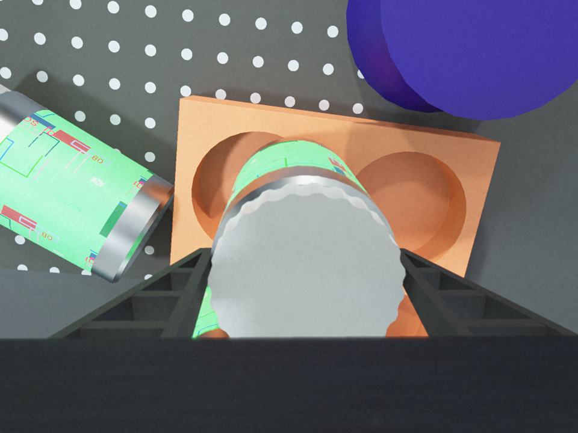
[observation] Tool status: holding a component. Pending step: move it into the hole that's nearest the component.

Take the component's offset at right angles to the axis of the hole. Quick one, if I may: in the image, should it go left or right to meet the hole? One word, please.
left
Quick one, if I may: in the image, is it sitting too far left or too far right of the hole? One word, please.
right
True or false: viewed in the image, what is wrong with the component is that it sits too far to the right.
True
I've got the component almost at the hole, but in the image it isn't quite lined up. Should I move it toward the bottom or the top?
bottom
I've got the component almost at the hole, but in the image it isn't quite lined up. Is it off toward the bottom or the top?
top
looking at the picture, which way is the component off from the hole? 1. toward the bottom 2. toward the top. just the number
2
